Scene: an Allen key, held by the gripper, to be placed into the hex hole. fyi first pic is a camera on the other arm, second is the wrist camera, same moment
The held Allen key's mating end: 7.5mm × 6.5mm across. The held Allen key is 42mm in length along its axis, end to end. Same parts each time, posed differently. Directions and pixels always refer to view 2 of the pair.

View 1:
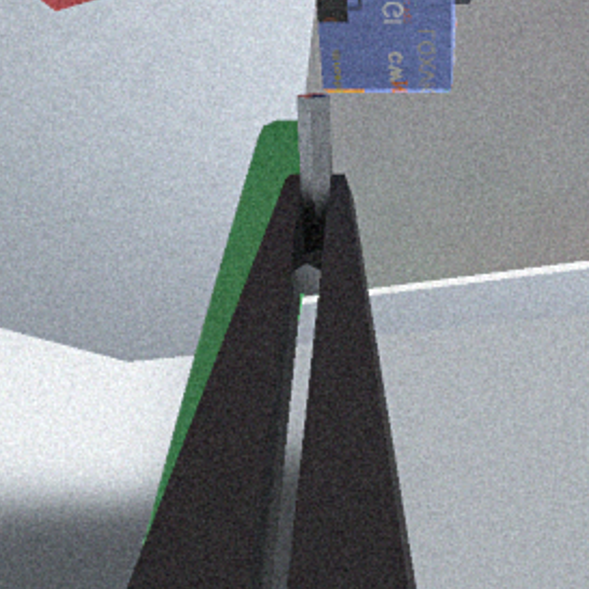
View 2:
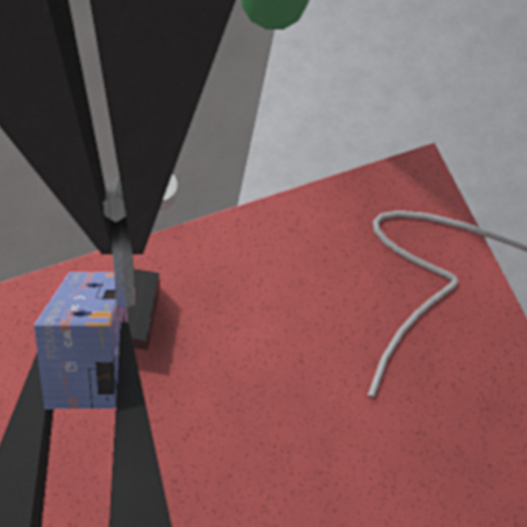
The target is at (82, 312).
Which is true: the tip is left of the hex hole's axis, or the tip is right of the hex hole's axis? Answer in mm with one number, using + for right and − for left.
15.8
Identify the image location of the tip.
(126, 303)
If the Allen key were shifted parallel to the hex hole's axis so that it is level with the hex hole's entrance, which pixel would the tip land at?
(126, 312)

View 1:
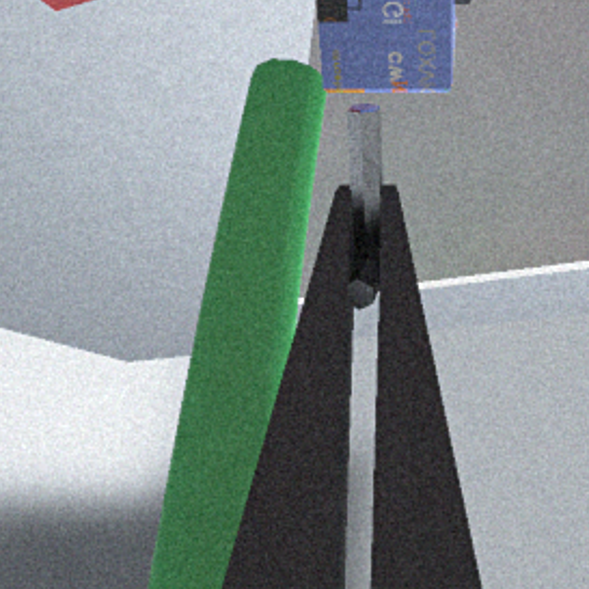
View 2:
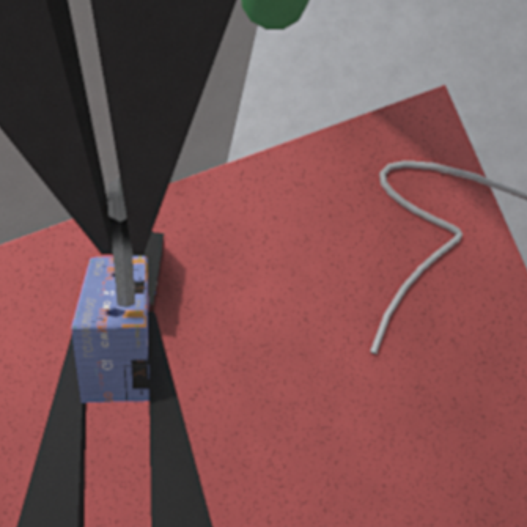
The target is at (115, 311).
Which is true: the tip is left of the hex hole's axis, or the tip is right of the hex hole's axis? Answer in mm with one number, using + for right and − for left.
3.9
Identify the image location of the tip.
(126, 303)
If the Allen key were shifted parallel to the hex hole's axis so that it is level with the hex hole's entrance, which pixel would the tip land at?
(126, 315)

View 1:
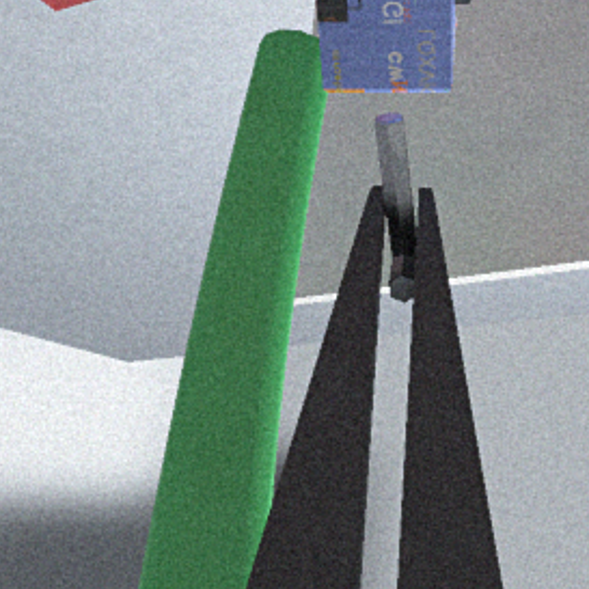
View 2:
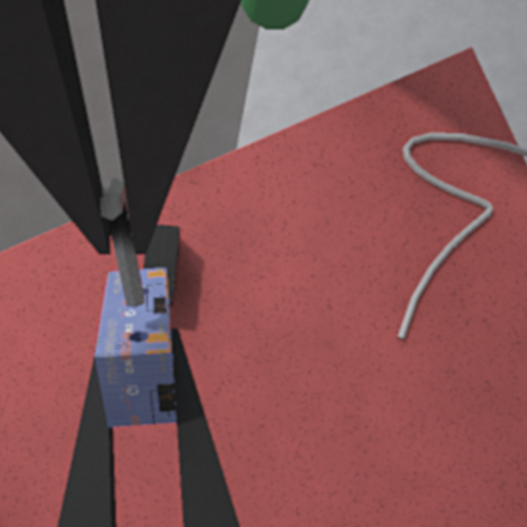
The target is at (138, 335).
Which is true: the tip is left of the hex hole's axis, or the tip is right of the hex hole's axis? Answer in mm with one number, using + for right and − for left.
0.4
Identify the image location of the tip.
(136, 303)
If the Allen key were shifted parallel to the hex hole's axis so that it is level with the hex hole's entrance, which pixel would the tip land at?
(139, 327)

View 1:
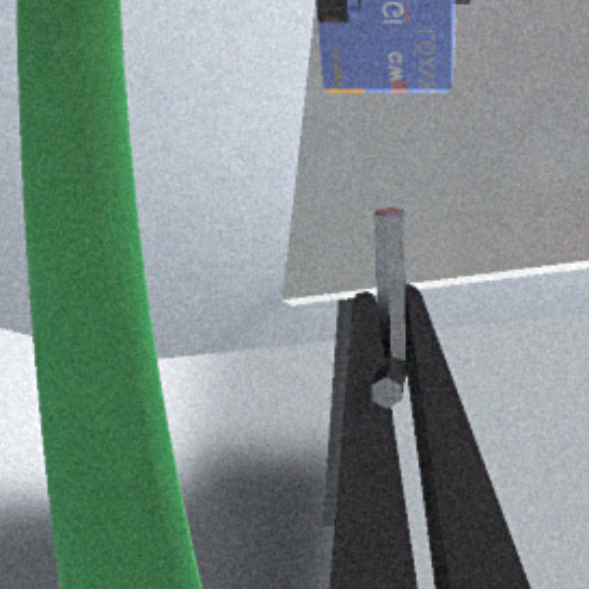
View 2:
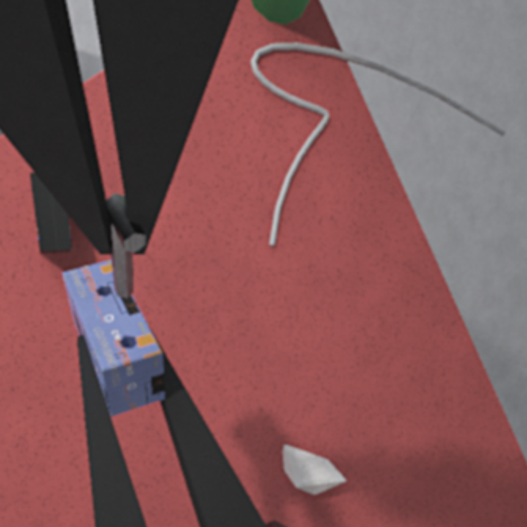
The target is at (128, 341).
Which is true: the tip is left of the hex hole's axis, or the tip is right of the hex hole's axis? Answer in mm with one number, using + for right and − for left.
0.5
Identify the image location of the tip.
(124, 291)
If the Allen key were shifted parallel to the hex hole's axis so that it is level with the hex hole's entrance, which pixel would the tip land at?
(130, 346)
